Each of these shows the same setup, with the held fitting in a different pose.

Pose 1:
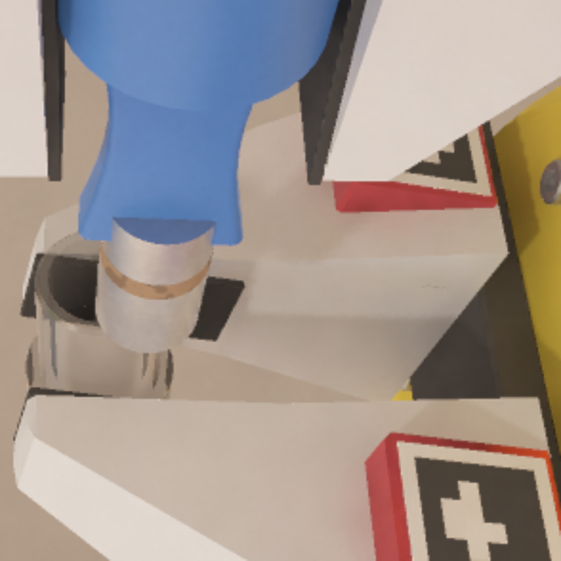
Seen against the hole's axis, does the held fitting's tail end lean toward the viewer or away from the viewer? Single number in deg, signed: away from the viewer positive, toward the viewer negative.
-2.9
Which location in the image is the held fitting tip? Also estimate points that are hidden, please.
(146, 310)
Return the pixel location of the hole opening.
(101, 278)
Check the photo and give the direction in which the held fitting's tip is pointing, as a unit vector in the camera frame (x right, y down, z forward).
[-0.04, 0.49, 0.87]

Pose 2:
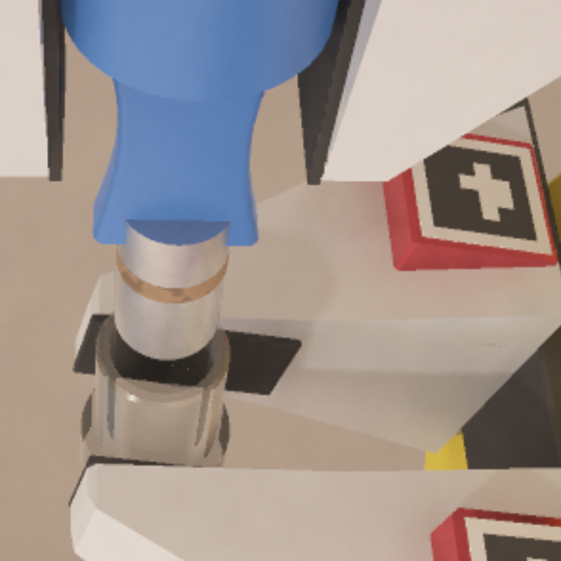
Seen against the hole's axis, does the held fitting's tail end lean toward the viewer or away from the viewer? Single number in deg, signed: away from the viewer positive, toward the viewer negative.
0.0
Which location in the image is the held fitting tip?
(165, 318)
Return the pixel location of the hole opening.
(163, 347)
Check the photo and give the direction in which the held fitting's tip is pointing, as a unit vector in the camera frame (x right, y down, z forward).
[0.00, 0.52, 0.85]

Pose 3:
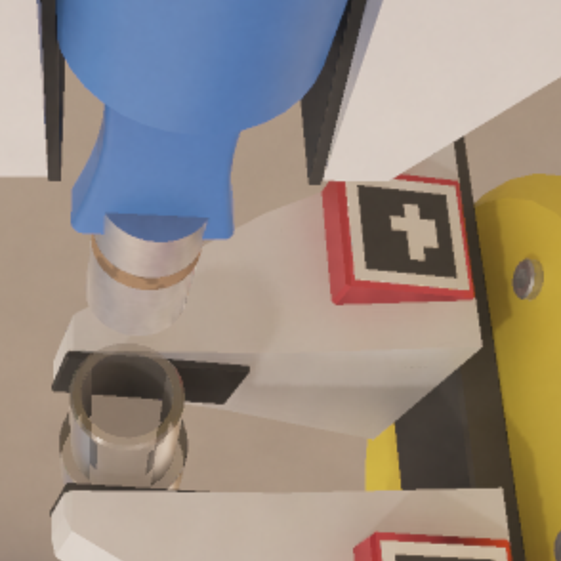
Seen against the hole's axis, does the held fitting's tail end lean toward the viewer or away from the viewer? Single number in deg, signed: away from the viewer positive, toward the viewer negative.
1.1
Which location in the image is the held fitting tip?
(135, 292)
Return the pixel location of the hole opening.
(127, 394)
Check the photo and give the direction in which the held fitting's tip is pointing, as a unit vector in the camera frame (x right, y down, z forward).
[-0.06, 0.42, 0.91]

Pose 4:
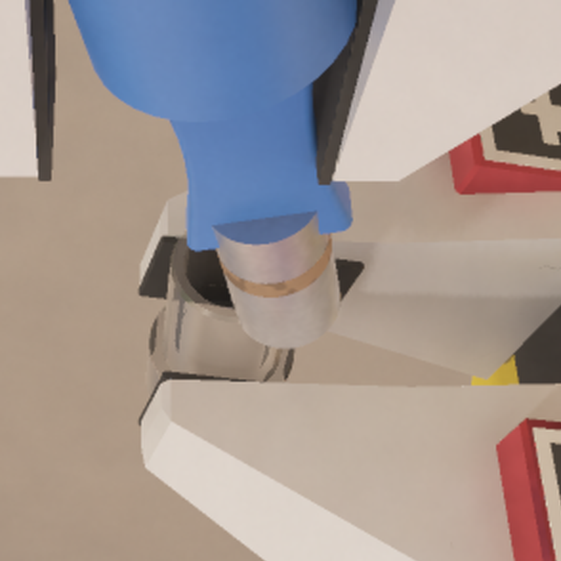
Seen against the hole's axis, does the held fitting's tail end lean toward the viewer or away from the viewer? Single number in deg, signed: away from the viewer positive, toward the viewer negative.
-4.4
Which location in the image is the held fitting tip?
(288, 305)
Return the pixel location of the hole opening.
(236, 264)
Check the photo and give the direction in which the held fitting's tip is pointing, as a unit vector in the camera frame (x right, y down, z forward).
[0.26, 0.47, 0.85]

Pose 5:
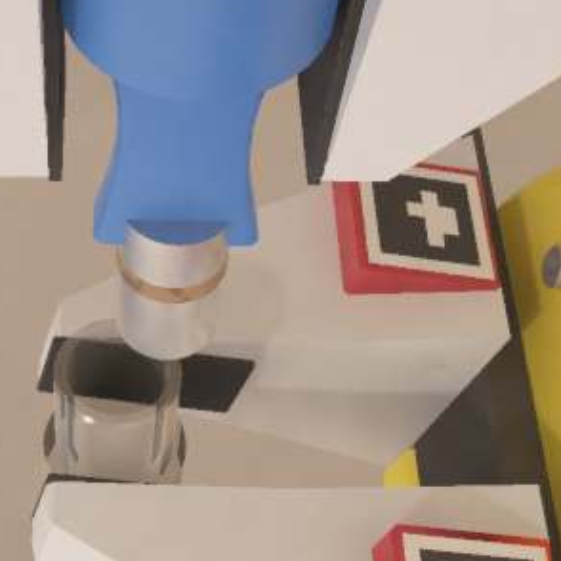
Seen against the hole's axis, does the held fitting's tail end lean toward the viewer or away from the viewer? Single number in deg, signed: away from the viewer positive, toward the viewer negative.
0.0
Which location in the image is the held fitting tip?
(165, 318)
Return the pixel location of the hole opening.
(117, 370)
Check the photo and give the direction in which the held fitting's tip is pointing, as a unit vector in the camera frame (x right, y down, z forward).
[0.00, 0.52, 0.85]

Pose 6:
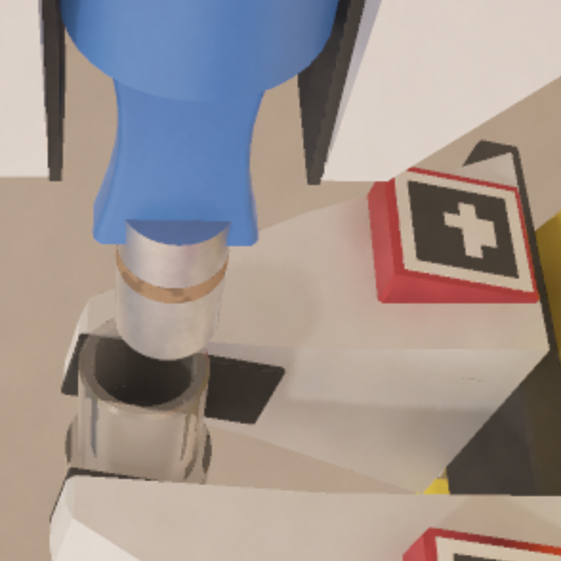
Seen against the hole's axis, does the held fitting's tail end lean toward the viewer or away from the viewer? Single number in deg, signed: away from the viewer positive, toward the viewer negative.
-3.9
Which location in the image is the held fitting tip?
(165, 318)
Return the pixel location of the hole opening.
(144, 362)
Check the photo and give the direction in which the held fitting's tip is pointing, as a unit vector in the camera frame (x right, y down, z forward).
[0.00, 0.52, 0.85]
